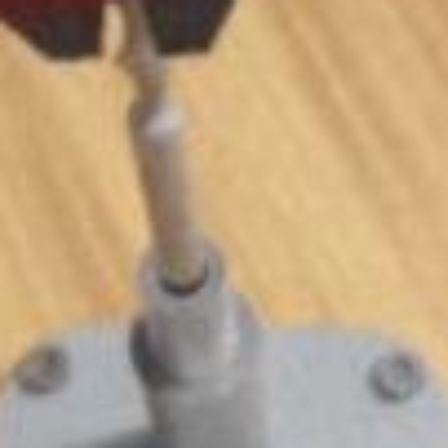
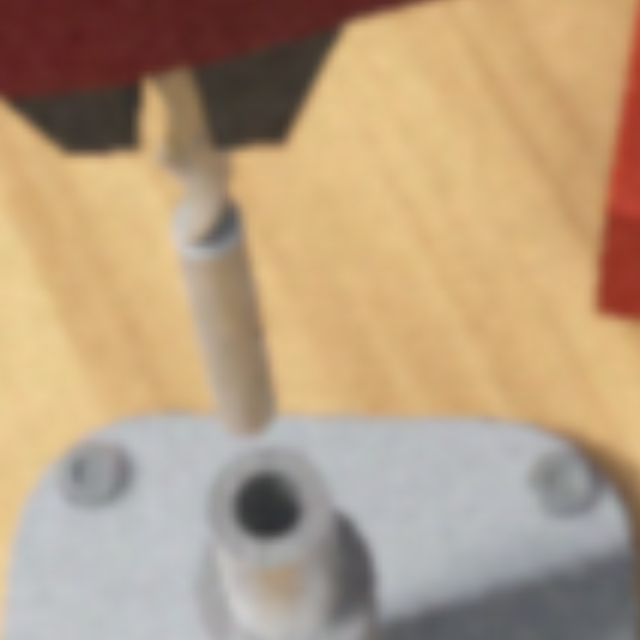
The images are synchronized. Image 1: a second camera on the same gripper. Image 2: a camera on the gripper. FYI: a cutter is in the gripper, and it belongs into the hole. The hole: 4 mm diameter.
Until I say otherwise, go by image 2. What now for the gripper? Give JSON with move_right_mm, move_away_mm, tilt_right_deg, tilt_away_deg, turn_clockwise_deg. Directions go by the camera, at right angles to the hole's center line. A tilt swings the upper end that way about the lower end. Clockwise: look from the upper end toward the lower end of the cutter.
{"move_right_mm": 0.1, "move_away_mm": -2.7, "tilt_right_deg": 0, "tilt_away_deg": 0, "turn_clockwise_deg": 0}
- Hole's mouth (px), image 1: (181, 272)
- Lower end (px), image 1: (182, 265)
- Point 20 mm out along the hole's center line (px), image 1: (157, 149)
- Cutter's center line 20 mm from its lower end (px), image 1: (156, 134)
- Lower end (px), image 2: (247, 410)
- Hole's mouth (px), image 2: (268, 505)
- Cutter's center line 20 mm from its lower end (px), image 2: (212, 248)
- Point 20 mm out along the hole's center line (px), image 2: (238, 363)
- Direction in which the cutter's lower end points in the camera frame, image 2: [0.02, 0.55, 0.84]
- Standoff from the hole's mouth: 7 mm
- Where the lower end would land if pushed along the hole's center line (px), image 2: (257, 458)
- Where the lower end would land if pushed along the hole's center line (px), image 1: (189, 305)
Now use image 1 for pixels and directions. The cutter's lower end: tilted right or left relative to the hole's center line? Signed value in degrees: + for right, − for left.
0
